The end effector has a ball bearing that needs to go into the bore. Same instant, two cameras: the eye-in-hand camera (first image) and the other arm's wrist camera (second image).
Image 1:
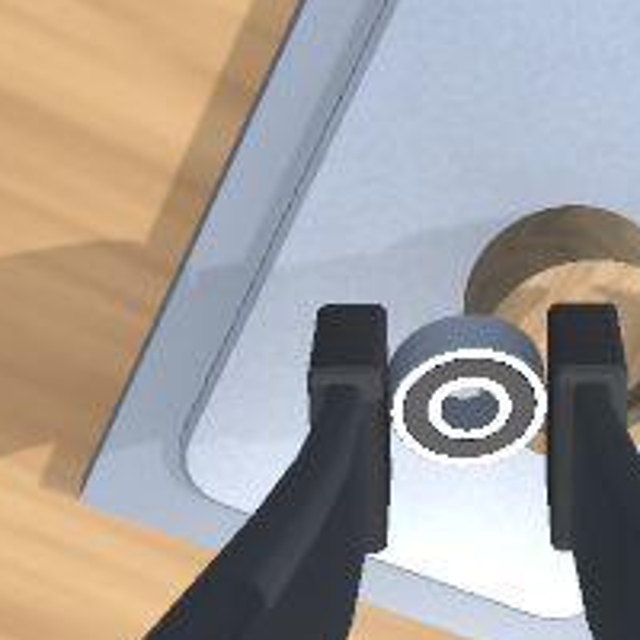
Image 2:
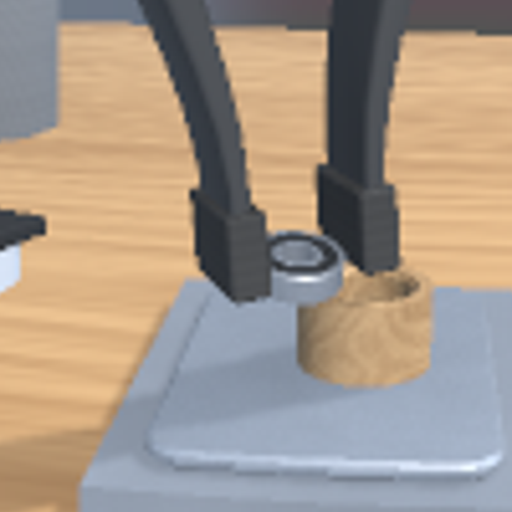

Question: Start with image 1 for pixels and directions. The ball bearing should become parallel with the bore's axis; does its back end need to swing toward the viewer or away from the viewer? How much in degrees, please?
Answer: 12 degrees toward
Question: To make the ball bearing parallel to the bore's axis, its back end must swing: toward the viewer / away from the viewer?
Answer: Toward
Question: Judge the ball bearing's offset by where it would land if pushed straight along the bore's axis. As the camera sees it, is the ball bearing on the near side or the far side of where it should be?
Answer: the near side
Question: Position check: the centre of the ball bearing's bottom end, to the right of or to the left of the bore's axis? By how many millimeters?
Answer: 12.6 mm left
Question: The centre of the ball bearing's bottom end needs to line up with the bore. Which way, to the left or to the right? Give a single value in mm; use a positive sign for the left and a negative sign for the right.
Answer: -12.6
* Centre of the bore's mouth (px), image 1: (588, 363)
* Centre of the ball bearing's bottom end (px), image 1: (465, 375)
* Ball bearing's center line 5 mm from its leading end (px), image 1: (469, 408)
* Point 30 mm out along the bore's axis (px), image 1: (637, 516)
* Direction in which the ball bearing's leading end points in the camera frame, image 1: [-0.09, -0.65, 0.76]
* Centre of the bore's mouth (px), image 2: (366, 284)
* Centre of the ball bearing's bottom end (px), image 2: (295, 279)
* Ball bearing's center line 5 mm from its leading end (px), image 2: (297, 253)
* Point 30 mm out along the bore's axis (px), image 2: (370, 115)
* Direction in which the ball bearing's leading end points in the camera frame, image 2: [-0.06, 0.95, 0.30]
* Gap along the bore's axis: 2.4 mm
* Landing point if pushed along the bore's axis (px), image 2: (294, 292)
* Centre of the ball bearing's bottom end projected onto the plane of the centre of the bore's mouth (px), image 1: (463, 364)
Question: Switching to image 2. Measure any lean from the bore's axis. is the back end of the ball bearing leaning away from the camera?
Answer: no
